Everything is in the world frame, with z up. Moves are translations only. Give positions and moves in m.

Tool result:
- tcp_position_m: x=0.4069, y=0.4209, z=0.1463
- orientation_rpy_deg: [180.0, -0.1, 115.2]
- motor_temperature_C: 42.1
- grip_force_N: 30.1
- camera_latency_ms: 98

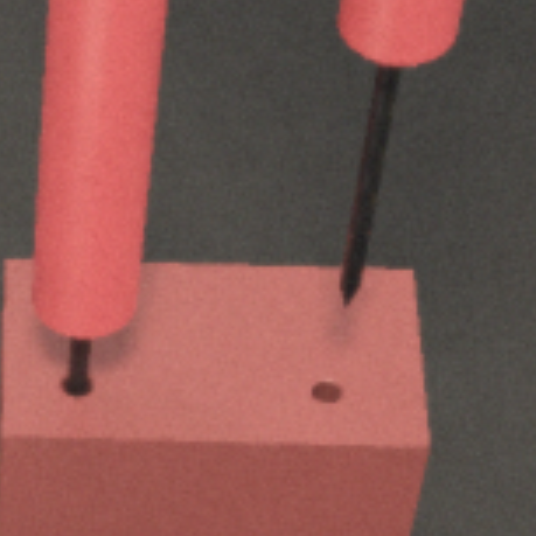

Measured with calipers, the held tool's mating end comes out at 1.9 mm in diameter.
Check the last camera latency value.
98 ms
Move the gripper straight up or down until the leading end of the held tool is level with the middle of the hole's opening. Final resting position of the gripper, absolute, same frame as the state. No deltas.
x=0.4069, y=0.4209, z=0.1333
